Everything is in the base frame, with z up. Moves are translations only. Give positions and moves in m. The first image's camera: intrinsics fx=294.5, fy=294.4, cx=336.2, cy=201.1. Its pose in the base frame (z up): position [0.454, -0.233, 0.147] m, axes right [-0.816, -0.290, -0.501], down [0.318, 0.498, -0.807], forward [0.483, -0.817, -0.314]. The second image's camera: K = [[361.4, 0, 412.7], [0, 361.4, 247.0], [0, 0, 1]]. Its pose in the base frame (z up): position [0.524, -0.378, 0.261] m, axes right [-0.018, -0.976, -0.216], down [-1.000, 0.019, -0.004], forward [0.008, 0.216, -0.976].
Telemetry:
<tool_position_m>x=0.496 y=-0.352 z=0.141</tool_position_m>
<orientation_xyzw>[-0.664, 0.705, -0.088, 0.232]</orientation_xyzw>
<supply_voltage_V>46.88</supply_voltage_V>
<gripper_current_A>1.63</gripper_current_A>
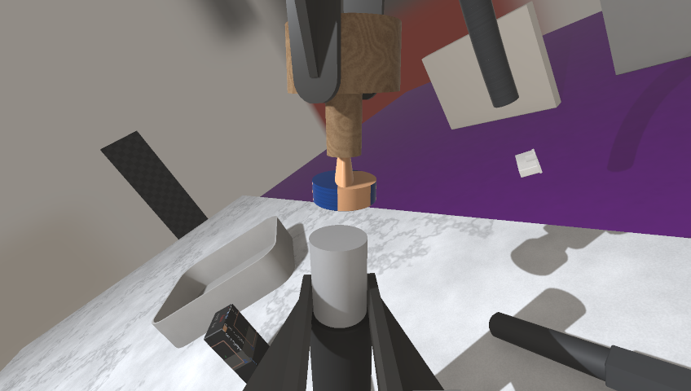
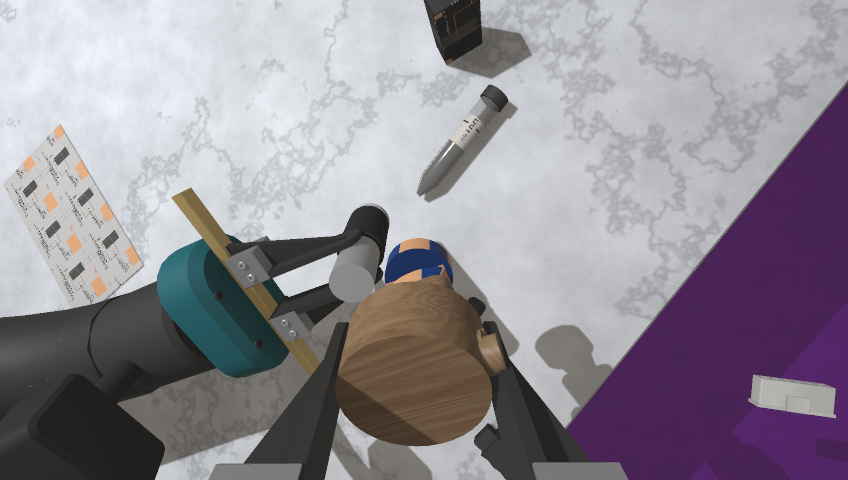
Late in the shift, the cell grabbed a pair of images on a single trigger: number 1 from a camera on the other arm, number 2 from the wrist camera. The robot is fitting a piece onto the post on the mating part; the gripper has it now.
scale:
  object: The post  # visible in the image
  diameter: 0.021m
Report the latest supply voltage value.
46.88 V

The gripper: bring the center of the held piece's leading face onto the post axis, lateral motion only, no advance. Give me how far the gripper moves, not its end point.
x=-0.009 y=0.032 z=0.002
